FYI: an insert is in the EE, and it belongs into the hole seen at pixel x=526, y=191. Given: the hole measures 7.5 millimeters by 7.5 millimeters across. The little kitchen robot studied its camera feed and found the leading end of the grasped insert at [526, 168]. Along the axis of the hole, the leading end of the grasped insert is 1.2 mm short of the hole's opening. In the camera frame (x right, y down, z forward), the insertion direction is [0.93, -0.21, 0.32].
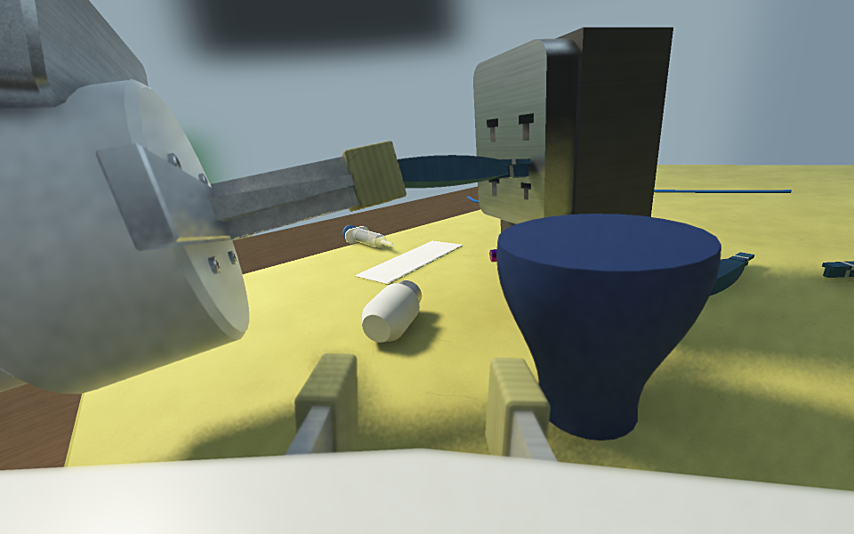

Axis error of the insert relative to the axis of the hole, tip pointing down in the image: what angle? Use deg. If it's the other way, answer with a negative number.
5
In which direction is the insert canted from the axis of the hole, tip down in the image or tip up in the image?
down
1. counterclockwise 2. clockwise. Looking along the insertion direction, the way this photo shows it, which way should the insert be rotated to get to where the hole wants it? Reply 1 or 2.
2
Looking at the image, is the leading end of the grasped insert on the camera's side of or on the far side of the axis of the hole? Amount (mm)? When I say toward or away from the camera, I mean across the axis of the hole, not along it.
camera's side, 3 mm
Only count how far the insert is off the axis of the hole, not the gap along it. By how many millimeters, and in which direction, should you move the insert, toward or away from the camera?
3 mm away from the camera
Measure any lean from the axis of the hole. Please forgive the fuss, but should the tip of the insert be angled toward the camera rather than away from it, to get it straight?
Yes
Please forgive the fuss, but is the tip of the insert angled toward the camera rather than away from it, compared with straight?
No
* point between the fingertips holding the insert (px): [390, 173]
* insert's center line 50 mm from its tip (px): [420, 172]
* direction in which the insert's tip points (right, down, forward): [0.91, -0.14, 0.39]
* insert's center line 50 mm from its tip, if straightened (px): [418, 184]
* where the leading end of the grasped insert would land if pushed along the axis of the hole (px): [528, 168]
